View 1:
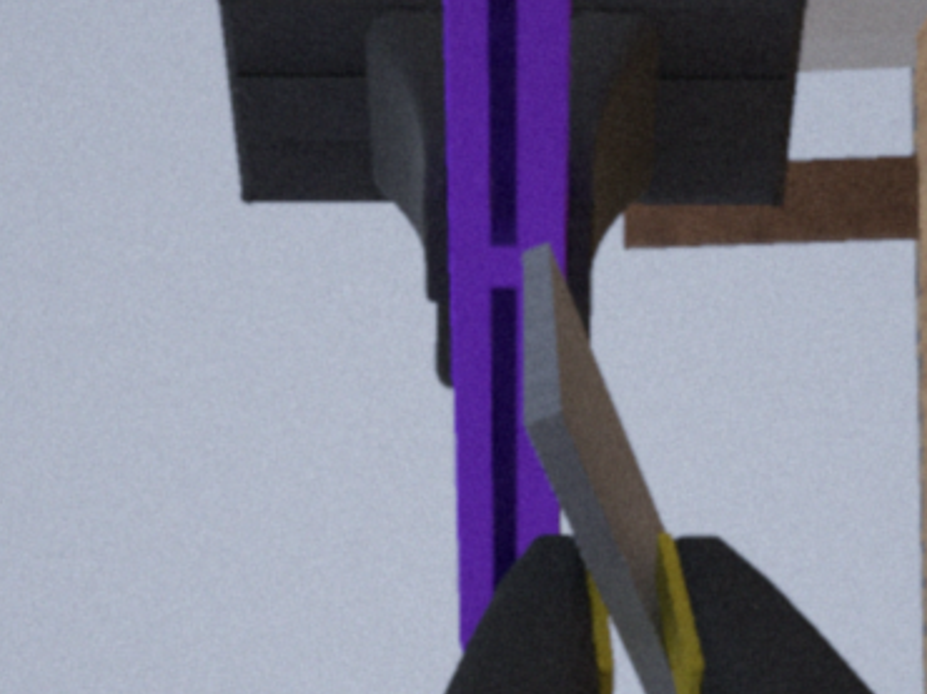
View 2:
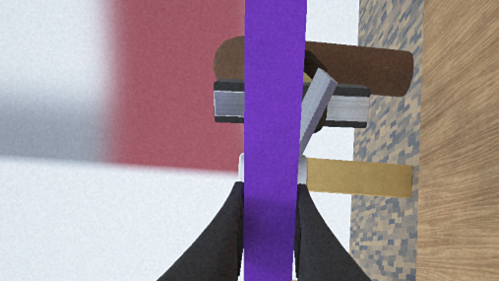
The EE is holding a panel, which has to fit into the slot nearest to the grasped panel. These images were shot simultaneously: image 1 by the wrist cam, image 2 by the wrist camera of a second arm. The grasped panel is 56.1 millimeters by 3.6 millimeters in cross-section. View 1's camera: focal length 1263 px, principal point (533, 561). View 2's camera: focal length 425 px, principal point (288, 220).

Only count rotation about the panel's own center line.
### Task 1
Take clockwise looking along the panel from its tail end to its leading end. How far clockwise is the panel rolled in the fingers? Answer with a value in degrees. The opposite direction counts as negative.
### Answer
-23
